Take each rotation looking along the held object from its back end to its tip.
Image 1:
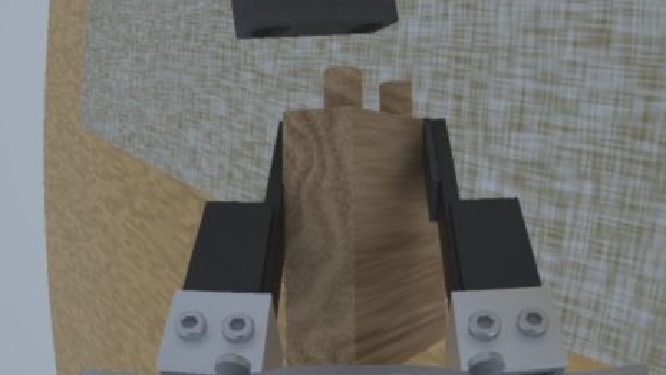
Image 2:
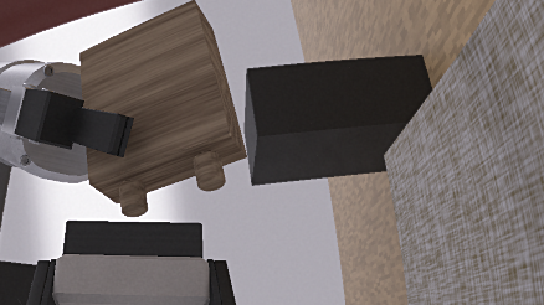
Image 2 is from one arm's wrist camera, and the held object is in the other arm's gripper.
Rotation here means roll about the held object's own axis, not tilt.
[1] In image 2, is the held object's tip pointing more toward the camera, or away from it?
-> toward
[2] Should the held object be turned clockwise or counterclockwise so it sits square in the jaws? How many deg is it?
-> clockwise, 29°
